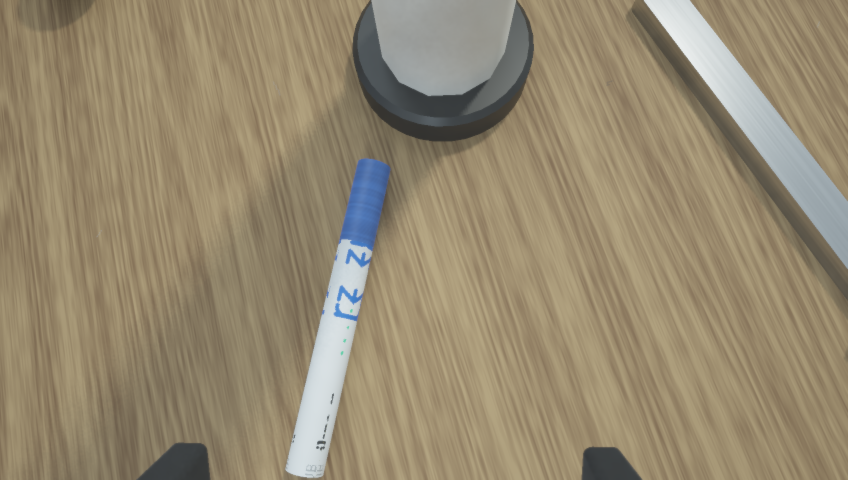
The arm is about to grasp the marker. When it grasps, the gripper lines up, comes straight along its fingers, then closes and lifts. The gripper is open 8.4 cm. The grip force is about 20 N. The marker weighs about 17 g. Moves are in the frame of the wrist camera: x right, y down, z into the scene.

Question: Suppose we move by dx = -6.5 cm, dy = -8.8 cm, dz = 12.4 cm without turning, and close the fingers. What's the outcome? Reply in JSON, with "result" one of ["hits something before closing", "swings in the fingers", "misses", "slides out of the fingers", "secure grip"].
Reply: {"result": "hits something before closing"}

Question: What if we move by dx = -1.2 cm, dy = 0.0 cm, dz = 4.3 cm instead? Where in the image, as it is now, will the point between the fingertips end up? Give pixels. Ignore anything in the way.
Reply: (363, 408)

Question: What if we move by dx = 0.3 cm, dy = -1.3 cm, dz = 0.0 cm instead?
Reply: (404, 417)
